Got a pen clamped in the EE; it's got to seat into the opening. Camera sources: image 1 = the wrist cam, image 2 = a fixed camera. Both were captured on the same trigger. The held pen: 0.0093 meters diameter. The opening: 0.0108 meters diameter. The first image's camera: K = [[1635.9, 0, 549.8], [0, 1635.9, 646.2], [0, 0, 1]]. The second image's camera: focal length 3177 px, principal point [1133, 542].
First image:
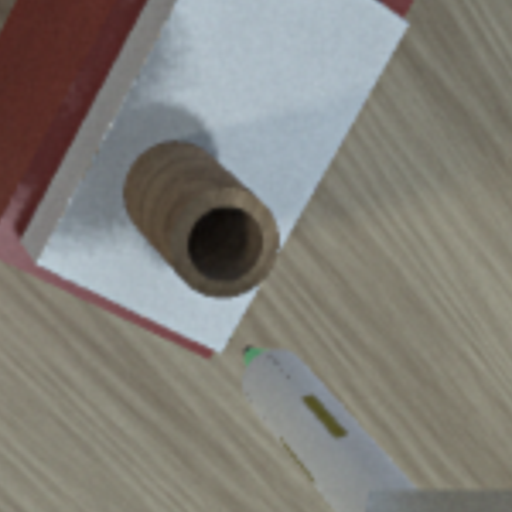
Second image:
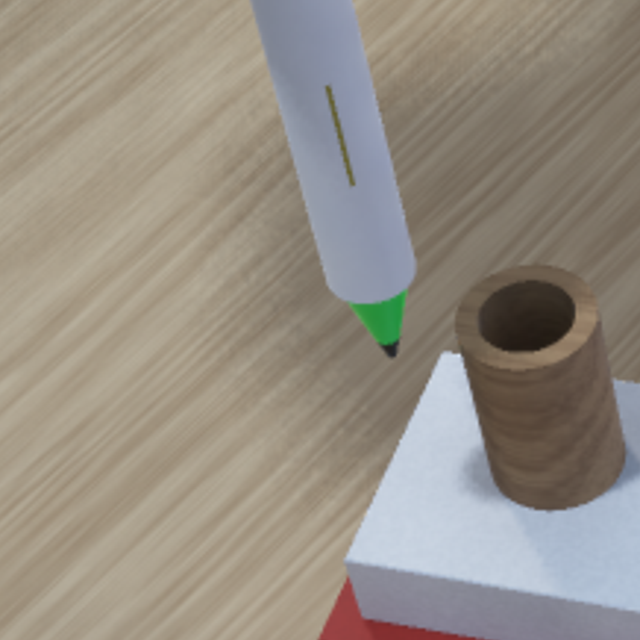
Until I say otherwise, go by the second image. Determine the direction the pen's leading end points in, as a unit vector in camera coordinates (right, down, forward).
[0.00, 0.65, 0.76]
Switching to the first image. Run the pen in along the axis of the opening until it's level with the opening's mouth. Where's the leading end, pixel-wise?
[243, 344]
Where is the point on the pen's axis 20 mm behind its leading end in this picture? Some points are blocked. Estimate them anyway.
[292, 401]
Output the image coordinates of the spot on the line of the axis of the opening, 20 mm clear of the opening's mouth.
[274, 293]
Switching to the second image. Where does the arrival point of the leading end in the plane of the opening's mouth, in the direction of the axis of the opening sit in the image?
[395, 365]
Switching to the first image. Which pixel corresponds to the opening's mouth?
[225, 244]
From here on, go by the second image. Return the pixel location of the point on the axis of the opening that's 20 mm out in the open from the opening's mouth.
[497, 185]
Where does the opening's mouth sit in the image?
[526, 316]
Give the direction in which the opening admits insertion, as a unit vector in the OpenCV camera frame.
[0.00, 0.63, 0.78]
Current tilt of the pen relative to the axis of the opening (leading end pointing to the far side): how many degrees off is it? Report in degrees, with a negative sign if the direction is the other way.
-1
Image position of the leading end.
[392, 355]
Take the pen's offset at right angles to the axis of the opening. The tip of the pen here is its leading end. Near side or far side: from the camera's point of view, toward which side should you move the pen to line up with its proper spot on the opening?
Far side
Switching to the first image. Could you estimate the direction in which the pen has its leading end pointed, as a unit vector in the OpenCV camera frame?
[-0.44, -0.49, 0.75]
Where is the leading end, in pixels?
[247, 349]
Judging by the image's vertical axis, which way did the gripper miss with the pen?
Down
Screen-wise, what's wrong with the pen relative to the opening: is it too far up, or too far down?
It's too far down on the screen.
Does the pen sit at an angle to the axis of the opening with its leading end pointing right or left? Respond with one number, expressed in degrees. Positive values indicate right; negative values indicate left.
1
